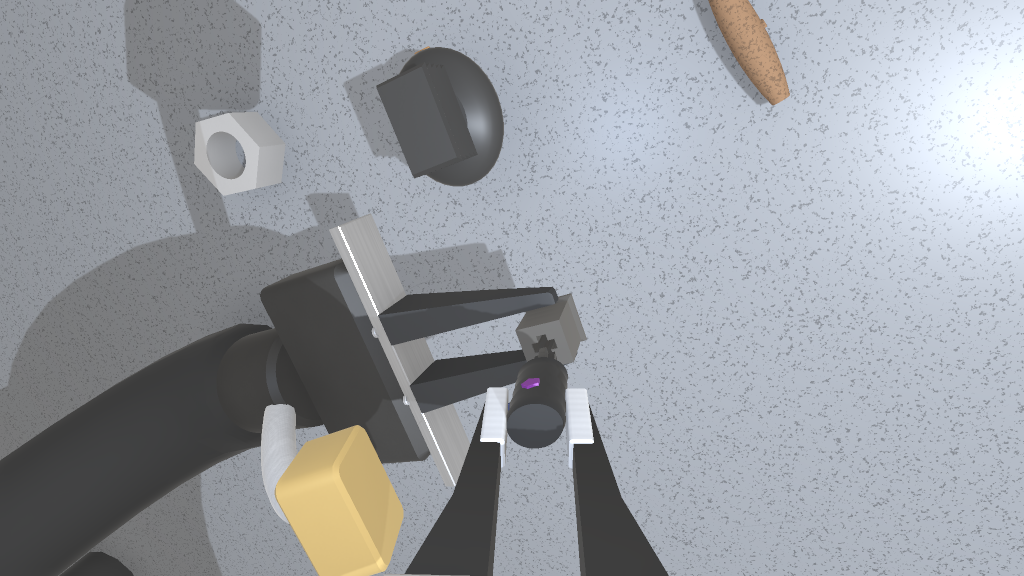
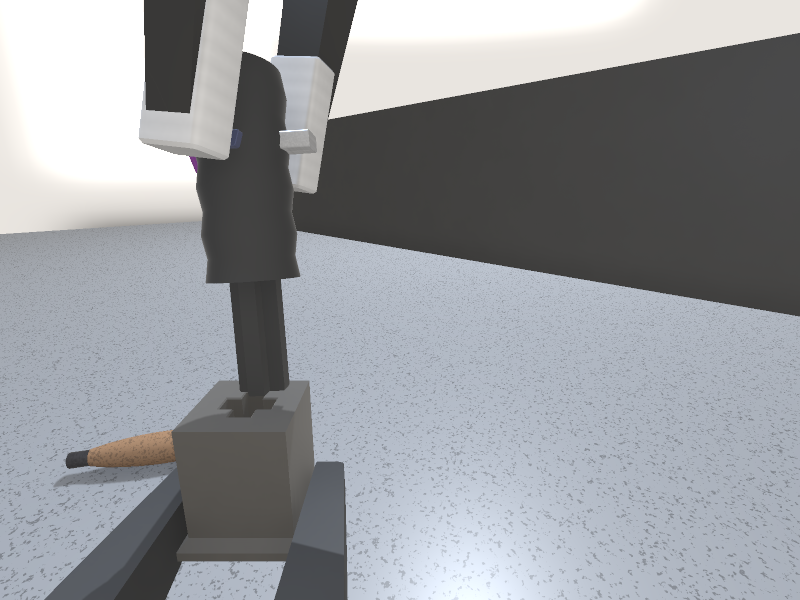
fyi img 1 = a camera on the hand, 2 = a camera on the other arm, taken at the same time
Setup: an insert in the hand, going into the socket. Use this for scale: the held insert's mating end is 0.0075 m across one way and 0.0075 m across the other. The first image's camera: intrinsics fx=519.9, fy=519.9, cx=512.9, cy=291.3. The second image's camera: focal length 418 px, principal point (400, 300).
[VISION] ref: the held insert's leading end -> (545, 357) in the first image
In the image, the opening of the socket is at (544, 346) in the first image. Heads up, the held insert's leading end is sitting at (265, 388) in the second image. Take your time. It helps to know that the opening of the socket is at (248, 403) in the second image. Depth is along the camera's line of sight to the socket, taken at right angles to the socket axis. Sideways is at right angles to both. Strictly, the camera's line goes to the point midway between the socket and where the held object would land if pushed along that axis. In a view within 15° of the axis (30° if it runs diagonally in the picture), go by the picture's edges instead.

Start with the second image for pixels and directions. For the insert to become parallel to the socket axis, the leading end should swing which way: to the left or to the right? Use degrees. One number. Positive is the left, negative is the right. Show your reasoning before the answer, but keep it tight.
Leading end at (265, 388)
30 mm back along its center line: (248, 206)
If it were straight, that would be at (248, 204)
The difference has a component of 1.3 px to the right
At about 6.89 px/mm, that's 1.3 / 6.89 = 0.2 mm
Its tail end leans asin(0.2 / 30) = 0° that way
Final answer: 0

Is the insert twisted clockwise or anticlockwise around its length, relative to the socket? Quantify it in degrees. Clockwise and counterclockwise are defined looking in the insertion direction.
Clockwise, 3°

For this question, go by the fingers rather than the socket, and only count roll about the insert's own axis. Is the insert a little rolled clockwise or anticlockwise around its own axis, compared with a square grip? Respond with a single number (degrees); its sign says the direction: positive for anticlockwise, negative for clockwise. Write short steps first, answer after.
Across its leading end, its midline runs from (243, 389) to (287, 388)
Square in the fingers, that would run from (246, 387) to (284, 390)
So it's rolled about 16° anticlockwise
Final answer: 16

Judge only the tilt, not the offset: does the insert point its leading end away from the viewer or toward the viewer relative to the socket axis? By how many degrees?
Toward, 10°
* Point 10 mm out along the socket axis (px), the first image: (538, 358)
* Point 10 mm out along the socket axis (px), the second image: (242, 347)
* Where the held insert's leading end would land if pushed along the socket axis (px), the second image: (266, 403)
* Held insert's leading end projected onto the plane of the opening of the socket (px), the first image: (547, 353)

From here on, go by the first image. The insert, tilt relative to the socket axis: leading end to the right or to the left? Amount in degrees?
Left, 5°

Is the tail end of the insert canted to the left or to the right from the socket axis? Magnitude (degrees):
Right, 5°
